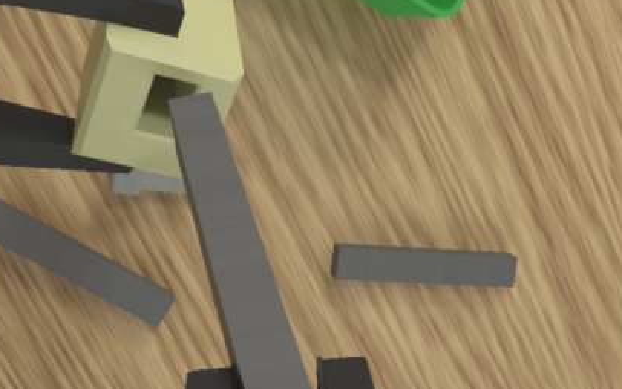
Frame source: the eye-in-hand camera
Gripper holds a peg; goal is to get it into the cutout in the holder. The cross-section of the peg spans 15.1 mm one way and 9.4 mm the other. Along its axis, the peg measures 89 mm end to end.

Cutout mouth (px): x=166, y=109
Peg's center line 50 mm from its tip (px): x=241, y=285
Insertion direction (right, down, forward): [-0.11, -0.60, 0.79]
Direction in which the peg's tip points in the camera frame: [-0.24, -0.60, 0.76]
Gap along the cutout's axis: 12.6 mm
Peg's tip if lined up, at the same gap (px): x=166, y=141
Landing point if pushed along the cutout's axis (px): x=192, y=93
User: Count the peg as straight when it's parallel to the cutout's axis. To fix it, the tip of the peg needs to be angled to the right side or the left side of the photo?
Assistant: It needs to be angled to the right side.
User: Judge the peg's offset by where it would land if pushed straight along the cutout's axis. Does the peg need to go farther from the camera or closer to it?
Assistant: Farther from the camera, by 4.1 mm.
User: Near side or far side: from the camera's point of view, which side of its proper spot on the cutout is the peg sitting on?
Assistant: Near side
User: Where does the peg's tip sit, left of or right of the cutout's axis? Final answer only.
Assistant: Right
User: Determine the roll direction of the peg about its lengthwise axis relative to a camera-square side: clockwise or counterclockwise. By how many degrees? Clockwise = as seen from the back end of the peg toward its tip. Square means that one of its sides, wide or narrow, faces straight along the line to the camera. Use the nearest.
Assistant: Clockwise, 7°
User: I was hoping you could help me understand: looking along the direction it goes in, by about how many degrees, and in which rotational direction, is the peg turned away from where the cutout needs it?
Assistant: 24° counterclockwise
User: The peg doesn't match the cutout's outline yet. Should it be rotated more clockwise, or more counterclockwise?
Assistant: It should be rotated more clockwise.
